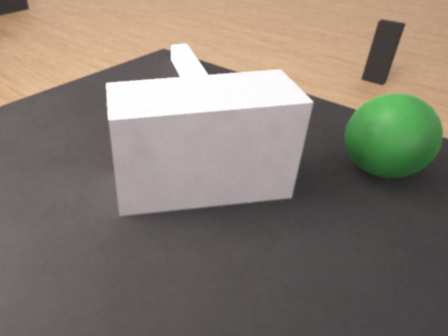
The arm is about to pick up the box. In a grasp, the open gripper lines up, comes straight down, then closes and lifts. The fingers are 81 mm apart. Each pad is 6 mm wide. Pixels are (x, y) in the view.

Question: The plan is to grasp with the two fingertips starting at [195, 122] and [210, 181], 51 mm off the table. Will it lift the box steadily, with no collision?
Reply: No.
